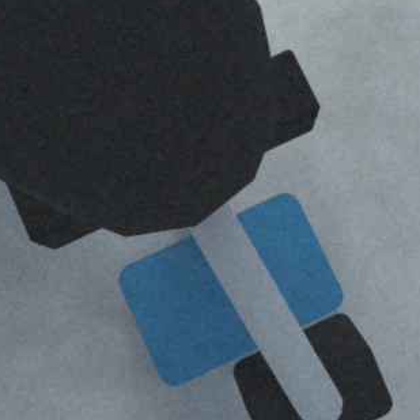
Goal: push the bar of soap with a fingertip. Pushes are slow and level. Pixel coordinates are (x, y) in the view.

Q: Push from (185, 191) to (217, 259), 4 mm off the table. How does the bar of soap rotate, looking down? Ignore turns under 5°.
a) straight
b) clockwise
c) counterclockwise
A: a
